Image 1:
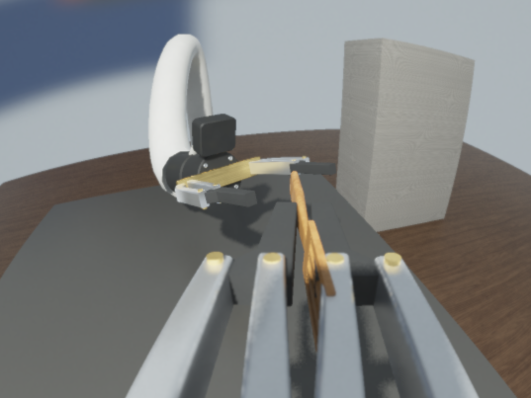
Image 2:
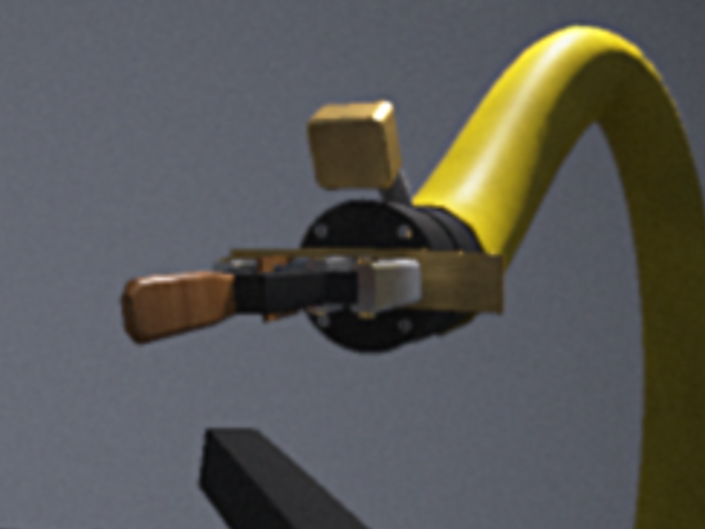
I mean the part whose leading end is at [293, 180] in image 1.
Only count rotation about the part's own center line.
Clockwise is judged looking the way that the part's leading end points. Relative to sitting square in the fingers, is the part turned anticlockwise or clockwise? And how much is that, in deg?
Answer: Clockwise, 5 deg
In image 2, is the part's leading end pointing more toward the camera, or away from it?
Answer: Toward
